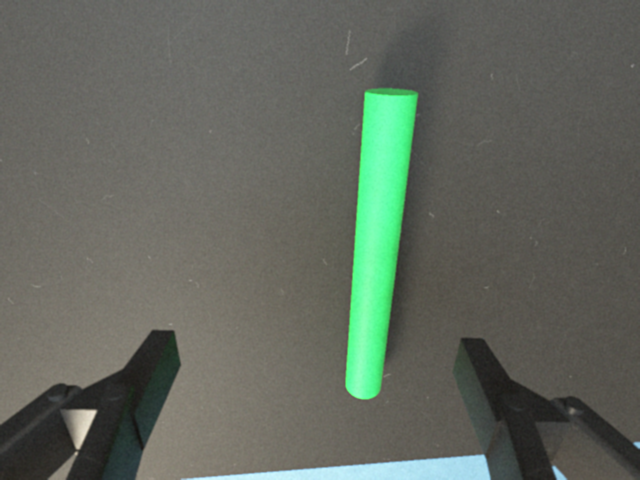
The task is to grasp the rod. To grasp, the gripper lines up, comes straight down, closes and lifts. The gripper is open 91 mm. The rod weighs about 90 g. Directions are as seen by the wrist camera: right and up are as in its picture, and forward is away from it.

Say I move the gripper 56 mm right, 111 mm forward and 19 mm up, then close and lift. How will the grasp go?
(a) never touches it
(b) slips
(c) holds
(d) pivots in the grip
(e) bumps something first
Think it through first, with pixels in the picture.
Open fingertips: (336, 266) and (486, 270)
Their height above the table: 13 mm
Way in: clear.
The fingers overlap it by 12 mm from their tips.
Width at the pads: 24 mm
Once gripped, the pads press on it head-on.
Weight: about 90 g
Center of mass: (374, 267), 1 mm horizontally from the middle of where it's gripped
The pads can hold that.
Answer: c

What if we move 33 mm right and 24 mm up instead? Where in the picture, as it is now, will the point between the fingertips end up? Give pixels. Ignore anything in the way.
(417, 278)

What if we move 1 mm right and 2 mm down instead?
(319, 357)

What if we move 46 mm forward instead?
(317, 322)

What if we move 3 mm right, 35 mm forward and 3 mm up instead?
(325, 320)
